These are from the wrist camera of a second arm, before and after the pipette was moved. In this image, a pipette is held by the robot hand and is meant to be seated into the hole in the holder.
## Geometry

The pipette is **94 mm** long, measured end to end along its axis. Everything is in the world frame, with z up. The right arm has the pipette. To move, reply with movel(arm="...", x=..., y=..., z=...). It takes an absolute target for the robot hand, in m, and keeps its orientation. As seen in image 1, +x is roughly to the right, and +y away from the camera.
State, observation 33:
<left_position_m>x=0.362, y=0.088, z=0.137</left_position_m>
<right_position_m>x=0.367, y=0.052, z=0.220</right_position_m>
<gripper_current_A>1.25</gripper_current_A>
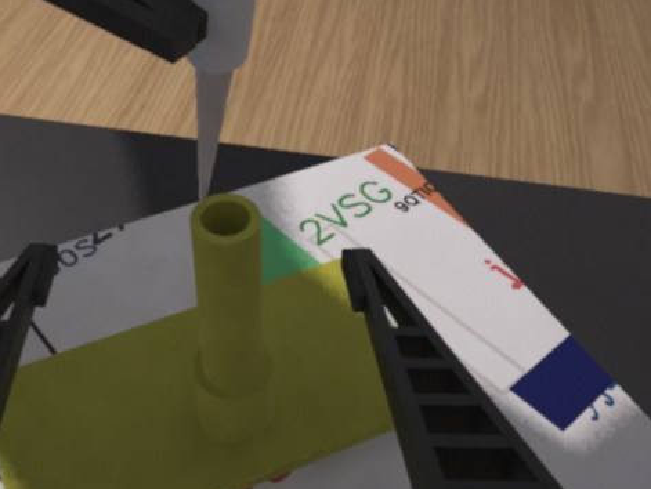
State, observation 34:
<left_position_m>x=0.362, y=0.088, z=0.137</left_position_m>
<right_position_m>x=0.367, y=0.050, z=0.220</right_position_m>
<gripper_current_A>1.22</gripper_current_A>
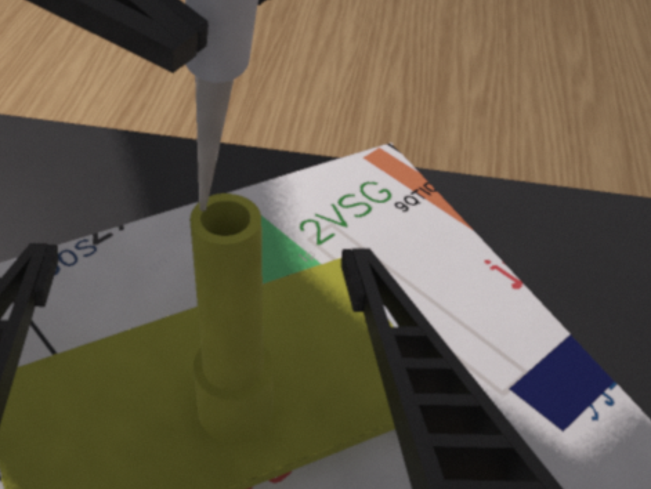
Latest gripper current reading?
1.22 A
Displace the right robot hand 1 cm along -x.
movel(arm="right", x=0.357, y=0.050, z=0.220)
